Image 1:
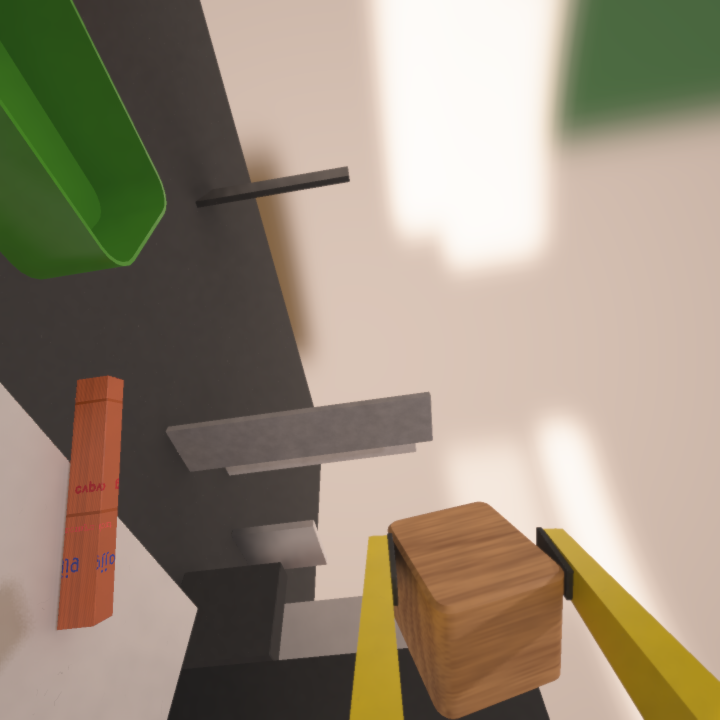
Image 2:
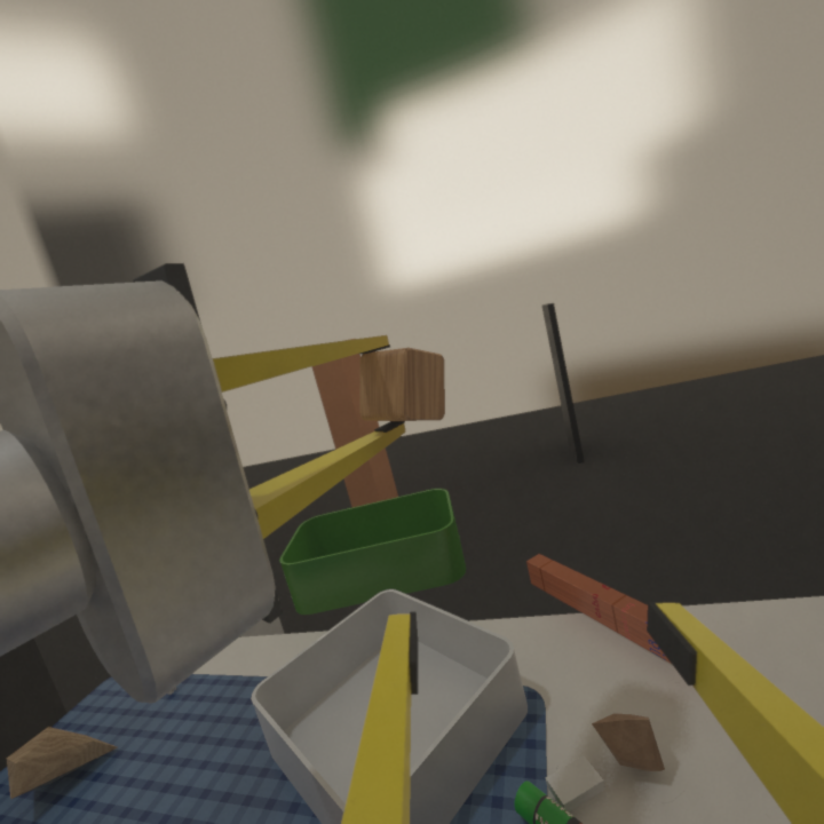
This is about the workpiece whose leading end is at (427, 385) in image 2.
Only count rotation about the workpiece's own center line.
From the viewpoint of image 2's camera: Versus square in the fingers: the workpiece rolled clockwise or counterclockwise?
Clockwise
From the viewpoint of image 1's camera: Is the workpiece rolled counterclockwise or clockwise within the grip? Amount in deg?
Counterclockwise, 17 deg
